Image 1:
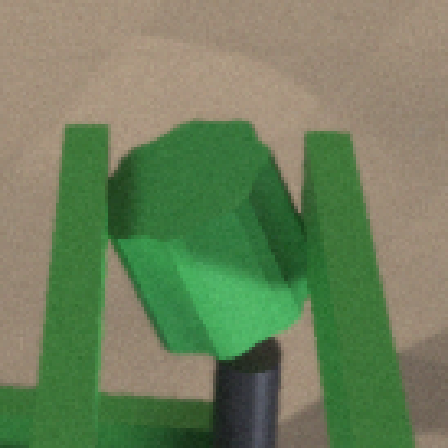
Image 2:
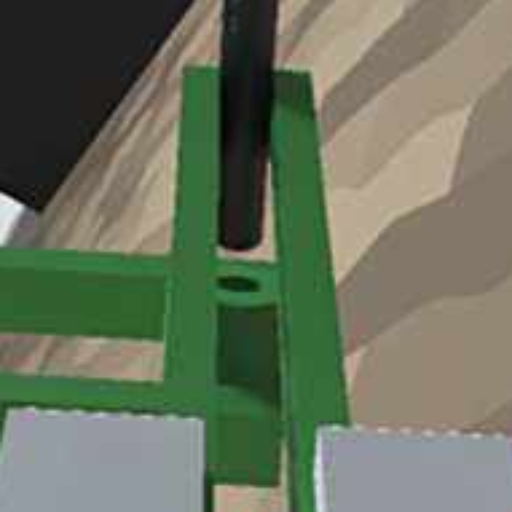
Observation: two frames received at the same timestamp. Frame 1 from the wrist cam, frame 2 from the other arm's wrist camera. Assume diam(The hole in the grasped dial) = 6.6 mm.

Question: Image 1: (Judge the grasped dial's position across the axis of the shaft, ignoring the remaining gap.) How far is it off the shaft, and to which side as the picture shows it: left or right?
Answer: 1 mm to the left

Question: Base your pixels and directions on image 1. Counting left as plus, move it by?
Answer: -1 mm

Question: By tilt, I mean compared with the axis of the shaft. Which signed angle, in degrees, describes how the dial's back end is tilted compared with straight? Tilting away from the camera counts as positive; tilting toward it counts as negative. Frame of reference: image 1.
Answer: -3°

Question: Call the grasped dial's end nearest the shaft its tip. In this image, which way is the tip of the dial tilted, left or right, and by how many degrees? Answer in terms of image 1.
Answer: Right, 23 degrees

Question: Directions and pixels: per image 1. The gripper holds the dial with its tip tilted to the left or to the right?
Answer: The tip is tilted to the right.

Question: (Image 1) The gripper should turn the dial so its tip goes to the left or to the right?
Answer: So the tip goes to the left.
